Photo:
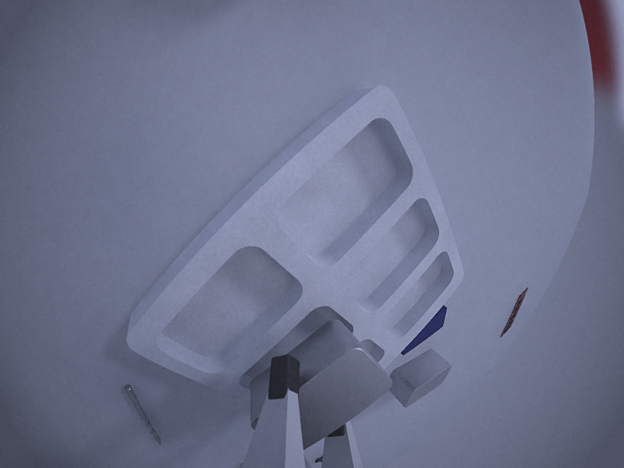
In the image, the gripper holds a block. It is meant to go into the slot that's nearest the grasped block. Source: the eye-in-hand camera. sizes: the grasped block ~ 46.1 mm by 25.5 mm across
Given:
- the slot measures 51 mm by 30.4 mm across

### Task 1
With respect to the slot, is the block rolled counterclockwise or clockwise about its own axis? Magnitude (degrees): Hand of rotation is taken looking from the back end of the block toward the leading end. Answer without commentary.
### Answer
5° clockwise
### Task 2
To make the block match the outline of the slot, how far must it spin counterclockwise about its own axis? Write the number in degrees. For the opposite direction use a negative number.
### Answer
5
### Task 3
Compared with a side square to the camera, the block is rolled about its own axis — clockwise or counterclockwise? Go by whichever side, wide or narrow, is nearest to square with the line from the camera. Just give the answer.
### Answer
Counterclockwise
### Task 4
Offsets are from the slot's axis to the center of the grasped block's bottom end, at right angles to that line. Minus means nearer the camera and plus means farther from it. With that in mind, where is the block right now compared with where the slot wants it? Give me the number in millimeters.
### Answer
+1 mm
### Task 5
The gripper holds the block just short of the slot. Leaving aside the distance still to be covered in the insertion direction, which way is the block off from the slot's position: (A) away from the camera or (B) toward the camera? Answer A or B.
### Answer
A
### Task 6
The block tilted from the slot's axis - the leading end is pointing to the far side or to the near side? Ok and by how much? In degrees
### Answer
22° to the far side
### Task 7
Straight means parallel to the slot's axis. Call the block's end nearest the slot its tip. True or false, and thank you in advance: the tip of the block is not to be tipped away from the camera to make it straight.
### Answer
True
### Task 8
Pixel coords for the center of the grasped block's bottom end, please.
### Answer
(309, 370)
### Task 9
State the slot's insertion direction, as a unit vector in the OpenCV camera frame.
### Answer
[-0.44, -0.34, 0.83]
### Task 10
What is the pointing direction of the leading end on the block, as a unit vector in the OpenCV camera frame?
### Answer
[-0.20, -0.06, 0.98]
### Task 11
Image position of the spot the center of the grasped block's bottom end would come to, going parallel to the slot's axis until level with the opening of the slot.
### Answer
(301, 358)
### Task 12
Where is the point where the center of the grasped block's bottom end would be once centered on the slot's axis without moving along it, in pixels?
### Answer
(306, 370)
